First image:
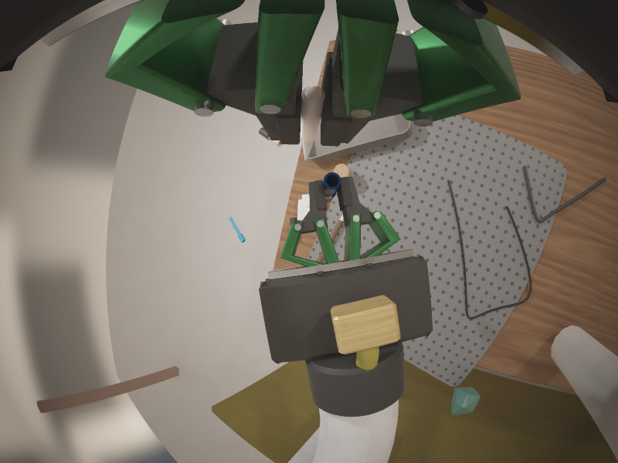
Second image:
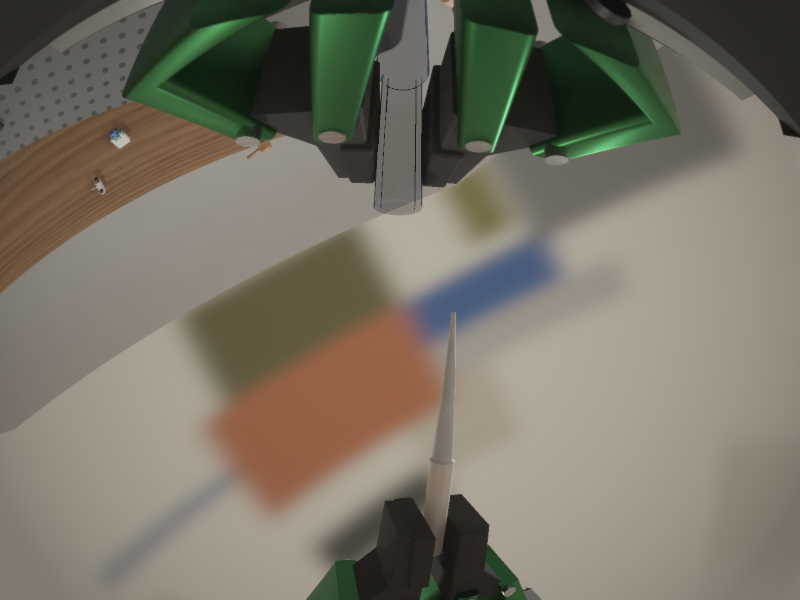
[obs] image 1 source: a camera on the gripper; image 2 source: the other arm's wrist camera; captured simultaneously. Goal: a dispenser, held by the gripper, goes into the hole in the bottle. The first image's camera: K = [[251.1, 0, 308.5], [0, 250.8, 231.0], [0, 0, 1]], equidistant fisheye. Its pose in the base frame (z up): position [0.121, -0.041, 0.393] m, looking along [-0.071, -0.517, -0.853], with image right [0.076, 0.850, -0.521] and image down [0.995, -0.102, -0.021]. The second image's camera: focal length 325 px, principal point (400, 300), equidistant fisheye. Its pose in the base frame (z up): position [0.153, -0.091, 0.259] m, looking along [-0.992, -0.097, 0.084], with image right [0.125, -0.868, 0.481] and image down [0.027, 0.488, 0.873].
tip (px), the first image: (305, 159)
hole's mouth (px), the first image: (332, 180)
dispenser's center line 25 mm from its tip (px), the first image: (307, 146)
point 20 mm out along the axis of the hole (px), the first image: (335, 174)
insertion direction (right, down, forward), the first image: [0.00, -0.02, 1.00]
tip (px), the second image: (453, 312)
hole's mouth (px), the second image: (397, 207)
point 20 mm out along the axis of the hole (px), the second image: (395, 290)
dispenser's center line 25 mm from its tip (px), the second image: (447, 405)
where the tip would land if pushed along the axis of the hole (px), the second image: (454, 223)
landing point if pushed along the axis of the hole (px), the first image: (306, 169)

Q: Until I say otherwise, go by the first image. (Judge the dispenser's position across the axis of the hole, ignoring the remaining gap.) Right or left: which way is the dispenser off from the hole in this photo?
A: It's off to the left.

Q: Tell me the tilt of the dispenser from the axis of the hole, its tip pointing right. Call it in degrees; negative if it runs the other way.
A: -2

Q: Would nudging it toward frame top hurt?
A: Yes
